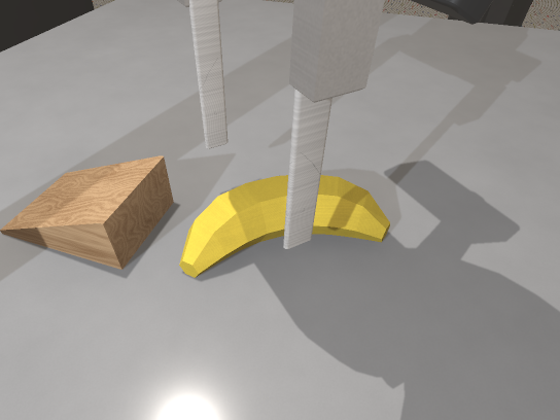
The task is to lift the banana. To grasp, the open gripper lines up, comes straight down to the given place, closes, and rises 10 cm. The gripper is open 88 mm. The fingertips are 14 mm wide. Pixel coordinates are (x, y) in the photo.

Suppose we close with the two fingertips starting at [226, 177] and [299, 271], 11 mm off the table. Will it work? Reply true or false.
true
